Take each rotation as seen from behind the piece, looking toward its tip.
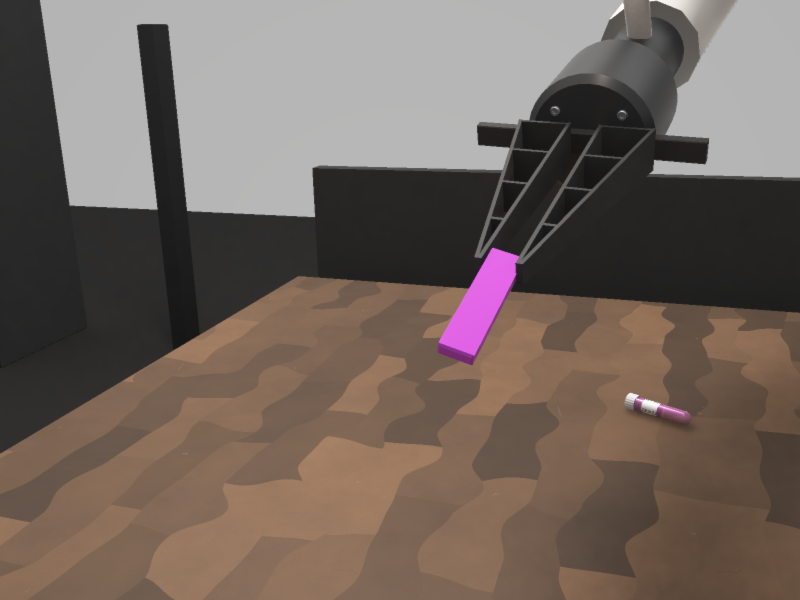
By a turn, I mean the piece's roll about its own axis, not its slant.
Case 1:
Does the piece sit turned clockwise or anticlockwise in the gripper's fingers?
Anticlockwise
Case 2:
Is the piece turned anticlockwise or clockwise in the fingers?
Anticlockwise
